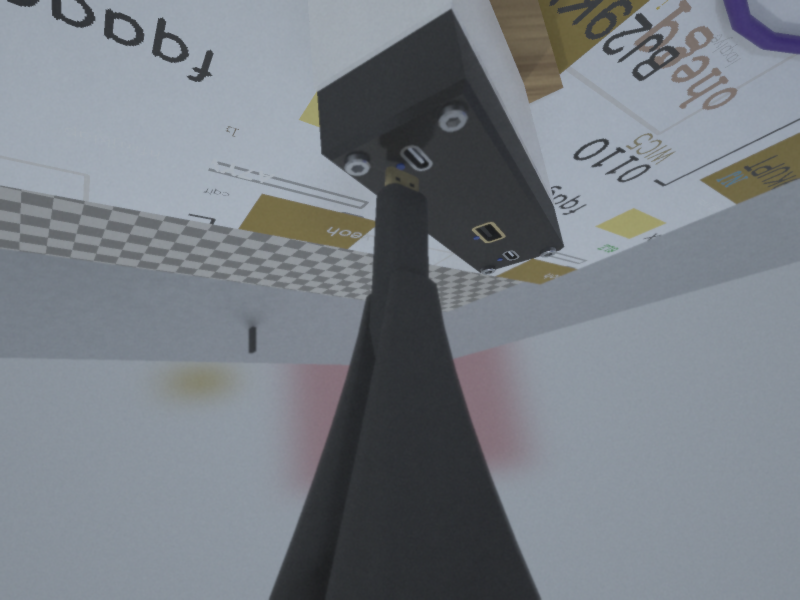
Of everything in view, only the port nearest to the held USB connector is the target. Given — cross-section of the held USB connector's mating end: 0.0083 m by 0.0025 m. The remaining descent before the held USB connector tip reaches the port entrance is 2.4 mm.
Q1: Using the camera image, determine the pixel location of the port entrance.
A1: [416, 158]

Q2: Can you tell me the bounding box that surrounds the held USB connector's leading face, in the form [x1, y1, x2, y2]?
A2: [385, 165, 418, 183]

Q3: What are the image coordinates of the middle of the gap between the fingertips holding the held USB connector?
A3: [400, 287]

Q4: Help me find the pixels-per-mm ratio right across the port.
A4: 4.4

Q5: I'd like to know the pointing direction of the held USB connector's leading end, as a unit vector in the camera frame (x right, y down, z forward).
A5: [0.01, -0.88, 0.47]

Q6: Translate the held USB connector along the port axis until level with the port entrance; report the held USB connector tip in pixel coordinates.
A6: [401, 165]

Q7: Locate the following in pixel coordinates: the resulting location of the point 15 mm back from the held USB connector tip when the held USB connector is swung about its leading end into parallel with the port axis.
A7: [410, 233]

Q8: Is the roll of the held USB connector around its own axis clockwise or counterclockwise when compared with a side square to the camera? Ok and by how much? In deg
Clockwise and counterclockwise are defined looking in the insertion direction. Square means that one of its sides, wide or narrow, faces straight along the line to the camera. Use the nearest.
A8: 30° clockwise

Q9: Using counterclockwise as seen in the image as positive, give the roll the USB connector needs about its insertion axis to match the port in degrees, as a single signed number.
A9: -28

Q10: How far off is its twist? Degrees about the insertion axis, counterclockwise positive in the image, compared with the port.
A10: +28

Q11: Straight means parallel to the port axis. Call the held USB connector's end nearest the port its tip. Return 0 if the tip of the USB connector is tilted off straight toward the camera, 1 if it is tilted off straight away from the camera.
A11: 1

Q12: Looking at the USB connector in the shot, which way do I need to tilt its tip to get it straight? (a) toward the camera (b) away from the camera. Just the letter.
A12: a

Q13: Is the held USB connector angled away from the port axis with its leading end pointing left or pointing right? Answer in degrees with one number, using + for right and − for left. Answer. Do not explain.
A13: 6

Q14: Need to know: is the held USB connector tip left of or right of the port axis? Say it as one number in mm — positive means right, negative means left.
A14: -3.7

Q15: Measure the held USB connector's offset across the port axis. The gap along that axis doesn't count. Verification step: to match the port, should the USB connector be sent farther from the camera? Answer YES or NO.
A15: NO

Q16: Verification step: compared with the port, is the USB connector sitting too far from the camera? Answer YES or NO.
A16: YES
